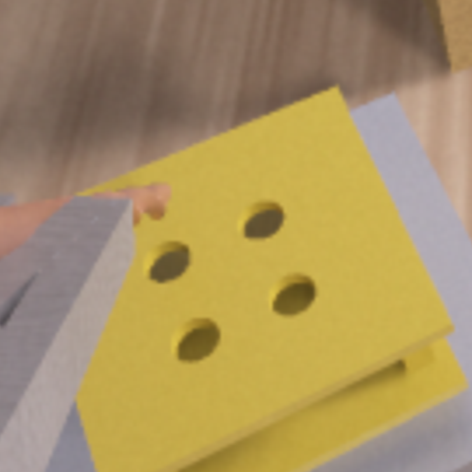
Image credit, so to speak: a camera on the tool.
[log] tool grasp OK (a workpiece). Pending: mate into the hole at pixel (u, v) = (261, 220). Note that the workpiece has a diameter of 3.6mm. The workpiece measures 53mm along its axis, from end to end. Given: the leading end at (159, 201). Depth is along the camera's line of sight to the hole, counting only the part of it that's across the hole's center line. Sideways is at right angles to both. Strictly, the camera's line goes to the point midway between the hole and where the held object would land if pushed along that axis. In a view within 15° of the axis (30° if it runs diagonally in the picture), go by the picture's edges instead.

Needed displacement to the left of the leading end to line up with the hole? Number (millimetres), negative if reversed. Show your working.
Leading end at (159, 201), hole at (261, 220)
Gap along the axis ≈ 3.5 mm
Pushed straight in, it lands at (168, 219)
Its miss has a component of 83.1 px to the left
Scale that way ≈ 10.74 px/mm
Offset = 83.1 / 10.74 = 7.7 mm
So: -7.7
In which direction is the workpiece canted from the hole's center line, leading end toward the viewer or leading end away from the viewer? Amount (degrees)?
32 degrees away
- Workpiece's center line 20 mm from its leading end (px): (102, 213)
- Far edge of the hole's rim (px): (253, 203)
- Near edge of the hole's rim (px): (269, 237)
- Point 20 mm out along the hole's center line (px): (213, 108)
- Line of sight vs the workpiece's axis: 13 degrees
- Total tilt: 34 degrees
